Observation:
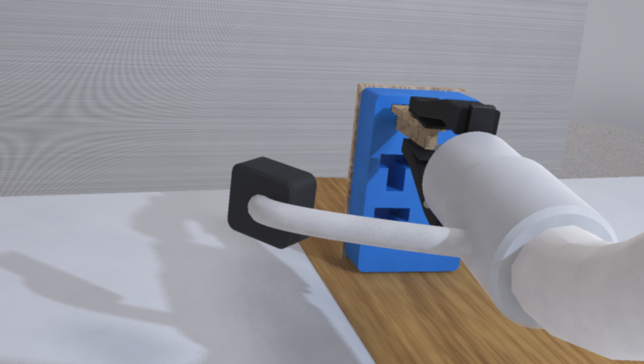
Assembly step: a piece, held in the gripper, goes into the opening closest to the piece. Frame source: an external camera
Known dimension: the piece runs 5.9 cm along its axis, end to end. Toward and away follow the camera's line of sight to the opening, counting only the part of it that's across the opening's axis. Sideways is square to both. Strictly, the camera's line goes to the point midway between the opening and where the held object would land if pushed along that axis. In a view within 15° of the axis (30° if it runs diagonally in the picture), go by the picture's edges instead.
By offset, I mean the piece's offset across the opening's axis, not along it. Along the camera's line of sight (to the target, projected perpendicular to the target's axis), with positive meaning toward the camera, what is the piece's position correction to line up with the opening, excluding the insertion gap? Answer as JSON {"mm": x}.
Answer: {"mm": -4}
